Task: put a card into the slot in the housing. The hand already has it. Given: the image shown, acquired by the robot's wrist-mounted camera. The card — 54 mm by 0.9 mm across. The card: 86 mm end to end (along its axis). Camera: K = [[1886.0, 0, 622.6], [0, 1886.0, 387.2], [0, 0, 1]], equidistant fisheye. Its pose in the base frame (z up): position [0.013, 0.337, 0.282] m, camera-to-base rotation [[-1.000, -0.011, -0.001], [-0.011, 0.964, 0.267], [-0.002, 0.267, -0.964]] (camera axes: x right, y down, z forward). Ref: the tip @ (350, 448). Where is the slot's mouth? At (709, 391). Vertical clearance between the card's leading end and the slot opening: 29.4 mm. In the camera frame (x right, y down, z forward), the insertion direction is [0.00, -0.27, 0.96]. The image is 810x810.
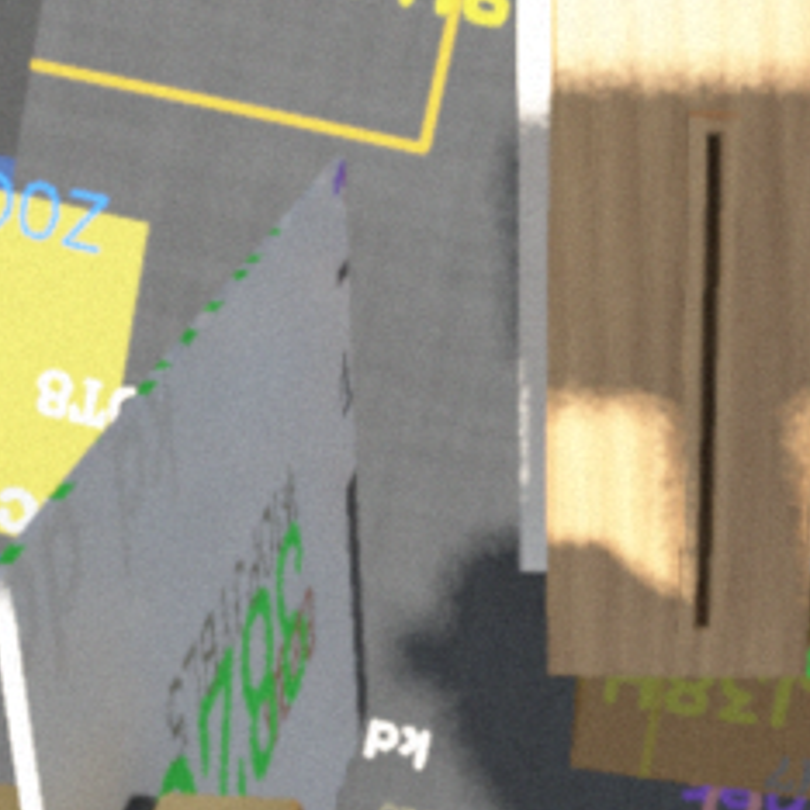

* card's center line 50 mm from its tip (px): (224, 714)
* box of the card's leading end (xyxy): [335, 172, 367, 696]
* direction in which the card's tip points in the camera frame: [0.04, -0.33, 0.94]
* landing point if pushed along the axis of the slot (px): (389, 365)
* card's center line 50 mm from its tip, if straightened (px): (246, 672)
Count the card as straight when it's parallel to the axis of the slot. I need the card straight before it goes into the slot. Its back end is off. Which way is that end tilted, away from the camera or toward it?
Away from the camera.
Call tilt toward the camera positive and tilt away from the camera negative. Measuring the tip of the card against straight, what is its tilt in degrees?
+3.9°
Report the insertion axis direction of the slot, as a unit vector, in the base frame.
[0.00, 0.00, -1.00]
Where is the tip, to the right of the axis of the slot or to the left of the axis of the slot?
left
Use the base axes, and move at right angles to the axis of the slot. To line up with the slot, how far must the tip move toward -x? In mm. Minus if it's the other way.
34
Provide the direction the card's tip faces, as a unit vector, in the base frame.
[-0.04, -0.06, -1.00]
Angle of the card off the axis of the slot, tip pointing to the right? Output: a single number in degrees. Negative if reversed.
1.5
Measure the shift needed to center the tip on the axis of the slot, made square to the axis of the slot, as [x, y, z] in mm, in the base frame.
[-33.9, 2.4, 0.0]
